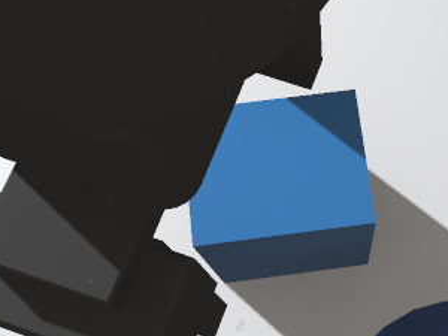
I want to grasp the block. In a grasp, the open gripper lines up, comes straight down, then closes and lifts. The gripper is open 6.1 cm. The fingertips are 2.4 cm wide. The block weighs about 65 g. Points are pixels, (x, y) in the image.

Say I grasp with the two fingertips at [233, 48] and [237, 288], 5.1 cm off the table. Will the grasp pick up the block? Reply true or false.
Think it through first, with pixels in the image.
Way in: clear.
Between the pads: nothing. They close 0.5 cm short of it.
Answer: false
